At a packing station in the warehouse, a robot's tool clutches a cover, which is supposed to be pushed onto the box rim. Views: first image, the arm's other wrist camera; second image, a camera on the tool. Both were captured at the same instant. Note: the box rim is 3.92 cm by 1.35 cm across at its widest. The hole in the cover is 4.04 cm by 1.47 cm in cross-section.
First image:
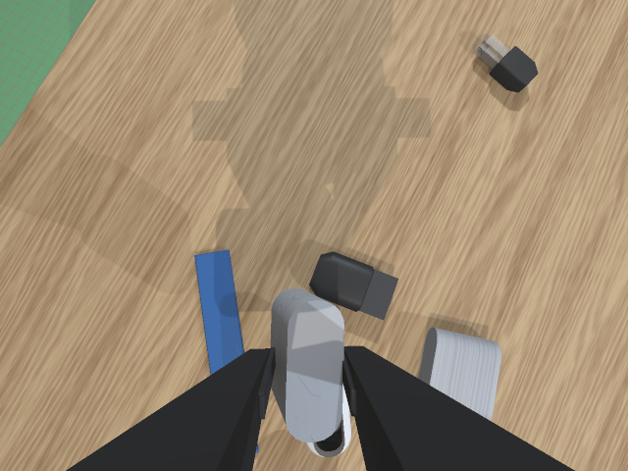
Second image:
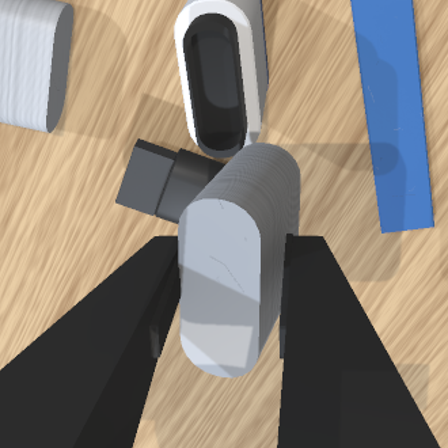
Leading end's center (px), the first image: [293, 343]
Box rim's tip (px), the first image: [326, 409]
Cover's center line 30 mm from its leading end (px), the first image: [312, 366]
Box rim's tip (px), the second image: [214, 92]
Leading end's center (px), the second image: [265, 221]
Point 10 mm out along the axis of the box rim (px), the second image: [209, 107]
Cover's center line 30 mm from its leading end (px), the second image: [225, 281]
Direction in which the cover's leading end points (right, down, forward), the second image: [0.26, -0.29, 0.92]
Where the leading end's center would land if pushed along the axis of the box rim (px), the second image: [268, 191]
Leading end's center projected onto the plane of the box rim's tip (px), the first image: [294, 337]

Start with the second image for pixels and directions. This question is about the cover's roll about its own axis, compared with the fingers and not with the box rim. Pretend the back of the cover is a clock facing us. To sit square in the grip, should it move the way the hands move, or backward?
It should move backward, 2.9°.

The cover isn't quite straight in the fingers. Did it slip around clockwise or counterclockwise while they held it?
It slipped around clockwise, 2.9 degrees.

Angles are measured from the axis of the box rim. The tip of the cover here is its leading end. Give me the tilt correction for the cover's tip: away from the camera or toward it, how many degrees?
Toward the camera, 2.8°

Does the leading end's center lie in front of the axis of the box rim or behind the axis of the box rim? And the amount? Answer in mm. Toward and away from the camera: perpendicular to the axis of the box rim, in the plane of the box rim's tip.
Behind, 26.6 mm

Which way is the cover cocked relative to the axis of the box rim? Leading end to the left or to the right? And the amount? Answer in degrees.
Right, 14.4°

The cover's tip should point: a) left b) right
a

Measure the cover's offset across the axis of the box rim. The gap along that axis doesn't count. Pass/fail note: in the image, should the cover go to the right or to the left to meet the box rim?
To the left

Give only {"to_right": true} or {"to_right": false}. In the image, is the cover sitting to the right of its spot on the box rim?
{"to_right": true}

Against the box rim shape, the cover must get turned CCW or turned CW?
CCW
